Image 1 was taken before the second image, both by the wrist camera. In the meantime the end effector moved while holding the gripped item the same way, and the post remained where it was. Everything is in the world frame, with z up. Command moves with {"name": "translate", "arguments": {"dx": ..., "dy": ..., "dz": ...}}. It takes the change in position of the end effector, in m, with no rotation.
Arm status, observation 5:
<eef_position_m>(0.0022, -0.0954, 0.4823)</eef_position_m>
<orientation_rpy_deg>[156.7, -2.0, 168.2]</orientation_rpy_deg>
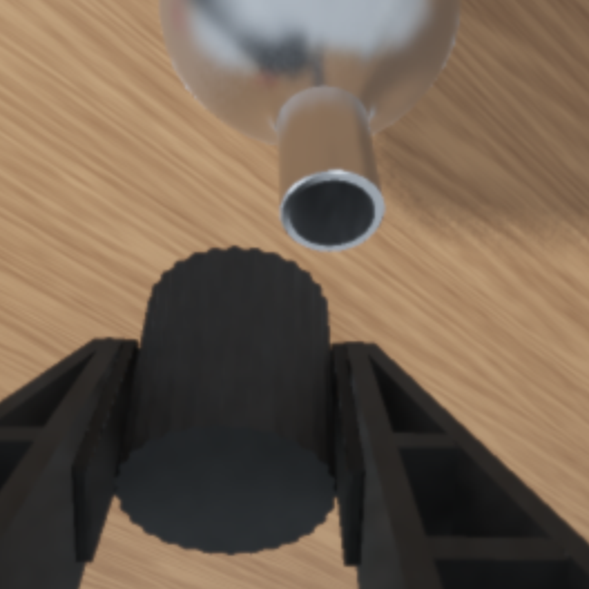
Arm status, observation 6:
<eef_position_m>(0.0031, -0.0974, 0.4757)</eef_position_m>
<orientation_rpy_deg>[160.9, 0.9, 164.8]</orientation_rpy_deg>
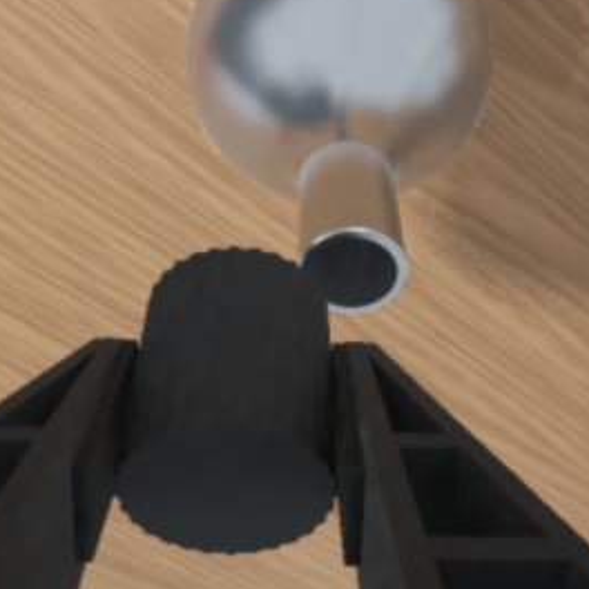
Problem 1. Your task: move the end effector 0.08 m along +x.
{"name": "translate", "arguments": {"dx": 0.0800, "dy": 0.0000, "dz": 0.0000}}
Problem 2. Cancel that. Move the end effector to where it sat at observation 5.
{"name": "translate", "arguments": {"dx": -0.0009, "dy": 0.0020, "dz": 0.0066}}
